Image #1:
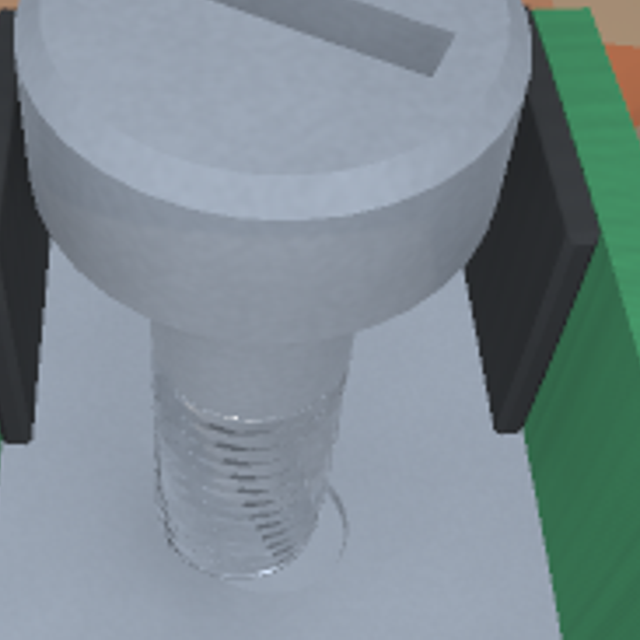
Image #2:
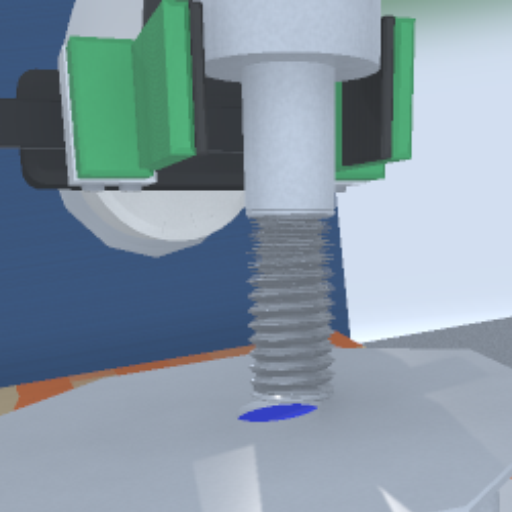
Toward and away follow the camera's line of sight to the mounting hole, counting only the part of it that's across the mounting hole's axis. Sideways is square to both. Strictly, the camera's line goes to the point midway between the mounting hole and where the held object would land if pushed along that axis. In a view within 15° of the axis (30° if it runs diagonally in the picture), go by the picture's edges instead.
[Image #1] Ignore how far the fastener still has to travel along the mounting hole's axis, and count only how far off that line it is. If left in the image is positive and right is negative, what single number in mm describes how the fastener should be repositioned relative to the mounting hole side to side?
-3.1 mm
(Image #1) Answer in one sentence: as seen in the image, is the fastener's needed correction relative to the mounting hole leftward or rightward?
Its needed correction is rightward.
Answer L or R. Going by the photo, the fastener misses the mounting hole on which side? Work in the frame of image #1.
L
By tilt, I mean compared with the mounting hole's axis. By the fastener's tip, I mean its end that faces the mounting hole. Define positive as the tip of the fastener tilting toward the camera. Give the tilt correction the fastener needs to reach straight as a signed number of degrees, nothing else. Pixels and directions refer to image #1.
4.4
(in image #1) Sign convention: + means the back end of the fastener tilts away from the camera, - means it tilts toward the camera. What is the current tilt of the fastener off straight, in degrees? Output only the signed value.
-4.4
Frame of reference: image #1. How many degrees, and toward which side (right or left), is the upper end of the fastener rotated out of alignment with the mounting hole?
6.3° to the left
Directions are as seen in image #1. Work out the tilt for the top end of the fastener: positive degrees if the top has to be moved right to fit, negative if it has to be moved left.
+6.3°
